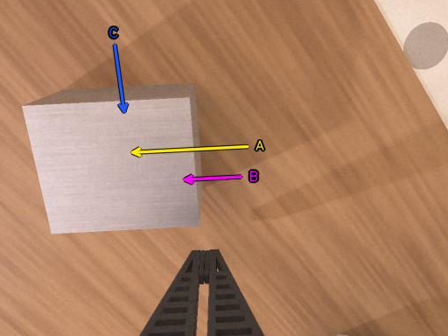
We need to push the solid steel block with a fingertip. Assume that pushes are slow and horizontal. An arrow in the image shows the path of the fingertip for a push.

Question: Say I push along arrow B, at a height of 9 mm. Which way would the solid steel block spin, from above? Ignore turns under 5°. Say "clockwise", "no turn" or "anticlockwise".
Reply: clockwise
